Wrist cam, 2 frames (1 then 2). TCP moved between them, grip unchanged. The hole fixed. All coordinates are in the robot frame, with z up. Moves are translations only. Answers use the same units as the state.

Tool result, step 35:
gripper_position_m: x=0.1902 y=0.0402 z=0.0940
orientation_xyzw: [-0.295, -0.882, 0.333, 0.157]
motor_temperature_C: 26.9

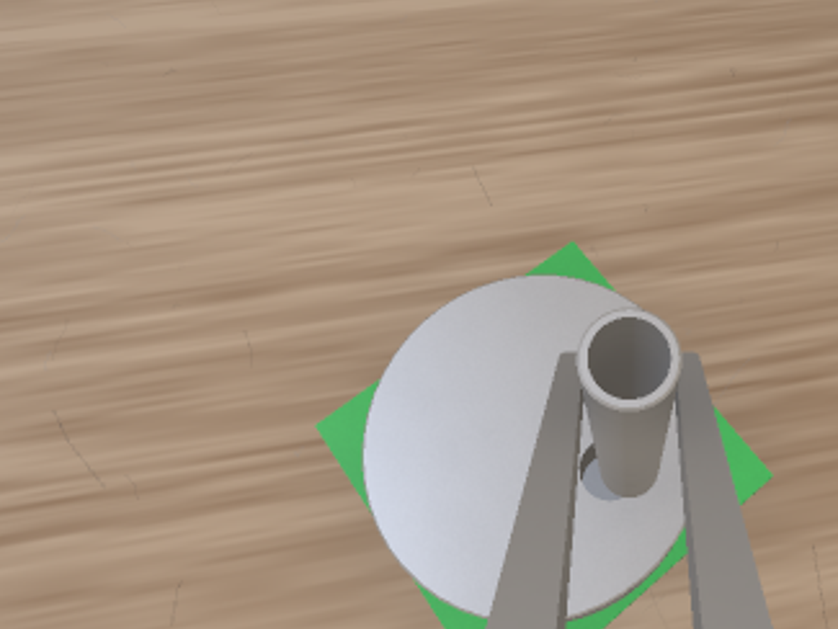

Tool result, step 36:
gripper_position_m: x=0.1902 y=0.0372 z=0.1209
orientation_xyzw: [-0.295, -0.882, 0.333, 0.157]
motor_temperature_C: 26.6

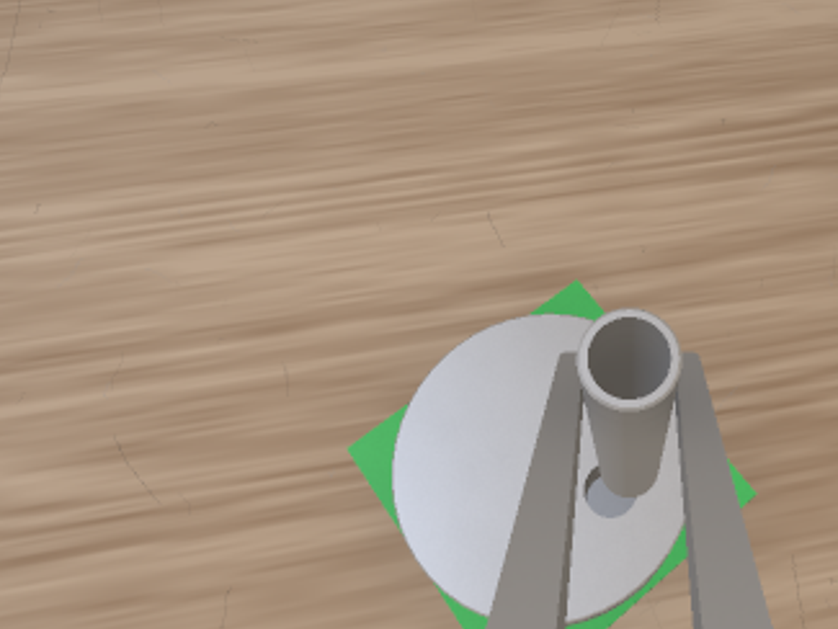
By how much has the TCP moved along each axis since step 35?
x=0.0000 y=-0.0030 z=0.0269

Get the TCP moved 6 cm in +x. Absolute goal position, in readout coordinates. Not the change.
x=0.2502 y=0.0372 z=0.1209

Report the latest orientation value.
[-0.295, -0.882, 0.333, 0.157]
